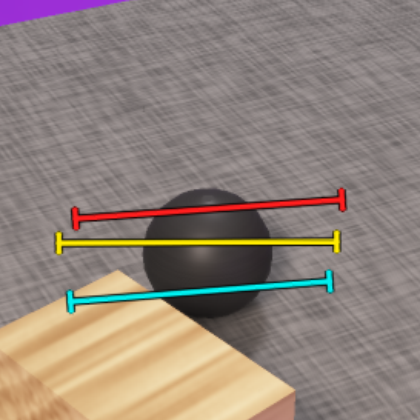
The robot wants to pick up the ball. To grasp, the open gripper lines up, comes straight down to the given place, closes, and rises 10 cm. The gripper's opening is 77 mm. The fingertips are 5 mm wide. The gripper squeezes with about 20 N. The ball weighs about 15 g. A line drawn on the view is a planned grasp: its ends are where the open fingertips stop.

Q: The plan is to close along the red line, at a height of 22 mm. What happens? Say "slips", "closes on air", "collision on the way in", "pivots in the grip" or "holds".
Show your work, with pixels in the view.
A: Open fingertips: (75, 218) and (342, 199)
Way in: clear.
The fingers overlap it by 8 mm from their tips.
They meet a corner or a slope.
That's too steep for friction to hold.
Answer: slips
